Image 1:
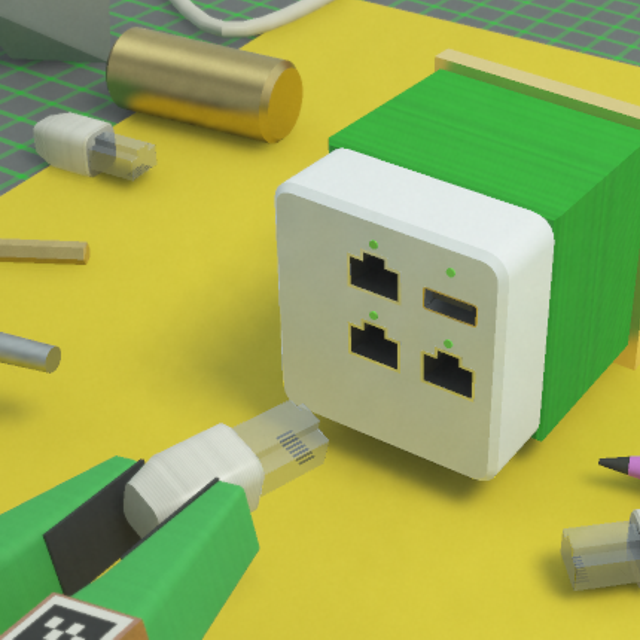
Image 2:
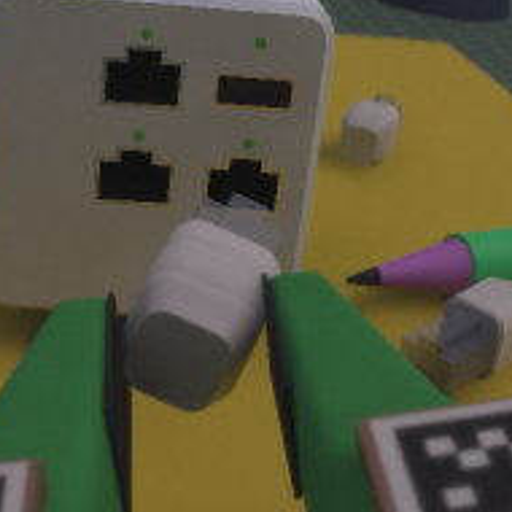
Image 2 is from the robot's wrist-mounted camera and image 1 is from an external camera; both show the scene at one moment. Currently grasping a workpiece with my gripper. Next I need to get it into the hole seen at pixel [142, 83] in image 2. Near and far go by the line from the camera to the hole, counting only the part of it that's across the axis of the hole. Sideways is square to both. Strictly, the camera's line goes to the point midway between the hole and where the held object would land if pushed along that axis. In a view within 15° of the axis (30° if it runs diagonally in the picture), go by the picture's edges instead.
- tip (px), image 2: [236, 234]
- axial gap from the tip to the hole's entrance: 40.0 mm

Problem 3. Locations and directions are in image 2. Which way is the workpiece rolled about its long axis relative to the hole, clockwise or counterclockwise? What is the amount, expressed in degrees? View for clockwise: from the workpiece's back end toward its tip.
clockwise, 15 degrees

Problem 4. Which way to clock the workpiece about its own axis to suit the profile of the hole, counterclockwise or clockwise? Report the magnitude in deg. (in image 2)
counterclockwise, 15 degrees
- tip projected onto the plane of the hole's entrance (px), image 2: [216, 130]
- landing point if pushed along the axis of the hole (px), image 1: [426, 327]
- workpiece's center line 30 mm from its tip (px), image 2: [186, 341]
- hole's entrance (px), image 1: [374, 279]
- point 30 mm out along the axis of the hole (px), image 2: [142, 149]

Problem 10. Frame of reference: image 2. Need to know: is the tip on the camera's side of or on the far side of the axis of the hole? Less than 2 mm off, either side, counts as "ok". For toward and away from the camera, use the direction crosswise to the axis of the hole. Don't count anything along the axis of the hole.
far side

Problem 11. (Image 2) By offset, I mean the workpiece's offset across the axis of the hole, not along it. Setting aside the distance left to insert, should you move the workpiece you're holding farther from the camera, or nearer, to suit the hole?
Nearer

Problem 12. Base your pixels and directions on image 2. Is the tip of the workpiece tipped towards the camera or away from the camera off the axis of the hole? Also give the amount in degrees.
away, 4 degrees
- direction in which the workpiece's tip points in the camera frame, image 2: [0.22, -0.39, 0.89]
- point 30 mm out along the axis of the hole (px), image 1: [283, 349]

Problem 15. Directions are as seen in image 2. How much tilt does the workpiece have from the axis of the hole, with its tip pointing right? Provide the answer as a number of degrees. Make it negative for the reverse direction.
15

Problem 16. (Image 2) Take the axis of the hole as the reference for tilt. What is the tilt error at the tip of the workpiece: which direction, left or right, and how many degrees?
Right, 15°
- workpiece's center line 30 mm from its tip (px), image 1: [165, 504]
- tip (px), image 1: [308, 430]

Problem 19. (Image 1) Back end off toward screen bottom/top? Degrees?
Toward screen top, 12°
